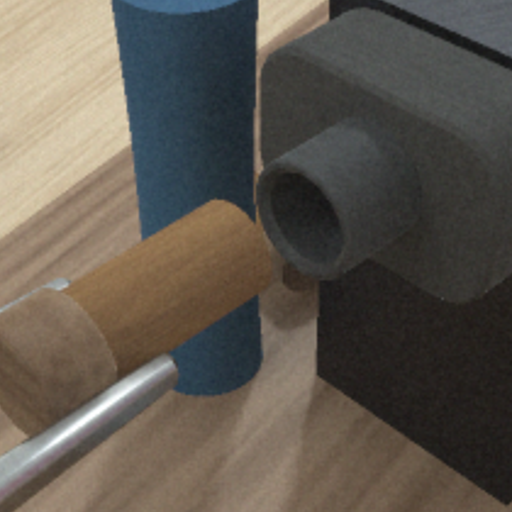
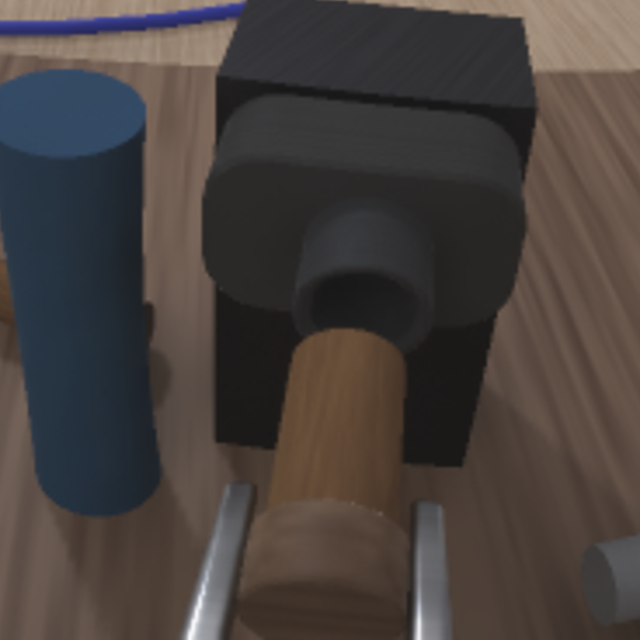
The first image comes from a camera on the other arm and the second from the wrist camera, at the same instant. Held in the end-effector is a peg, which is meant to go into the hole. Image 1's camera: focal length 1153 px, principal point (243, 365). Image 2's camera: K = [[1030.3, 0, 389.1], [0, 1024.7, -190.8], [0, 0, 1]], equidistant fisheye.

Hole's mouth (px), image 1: (300, 222)
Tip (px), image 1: (235, 246)
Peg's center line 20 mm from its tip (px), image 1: (138, 307)
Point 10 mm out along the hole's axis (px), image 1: (256, 250)
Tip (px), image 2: (348, 367)
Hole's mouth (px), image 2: (361, 317)
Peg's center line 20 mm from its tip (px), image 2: (336, 473)
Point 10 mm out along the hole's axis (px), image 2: (357, 362)
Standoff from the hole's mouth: 13.4 mm
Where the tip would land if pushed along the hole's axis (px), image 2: (355, 306)
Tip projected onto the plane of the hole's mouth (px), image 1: (295, 209)

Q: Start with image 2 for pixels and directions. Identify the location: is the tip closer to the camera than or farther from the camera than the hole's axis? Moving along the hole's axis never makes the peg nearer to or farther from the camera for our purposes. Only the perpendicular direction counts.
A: Closer

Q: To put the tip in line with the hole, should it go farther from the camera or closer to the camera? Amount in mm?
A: 2.1 mm farther

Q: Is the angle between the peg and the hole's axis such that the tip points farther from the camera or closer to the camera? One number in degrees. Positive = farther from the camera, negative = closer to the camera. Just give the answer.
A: 0

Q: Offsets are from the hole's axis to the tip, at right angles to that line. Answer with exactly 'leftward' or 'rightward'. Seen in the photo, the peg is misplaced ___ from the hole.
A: leftward

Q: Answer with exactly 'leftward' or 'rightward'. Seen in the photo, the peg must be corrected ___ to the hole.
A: rightward
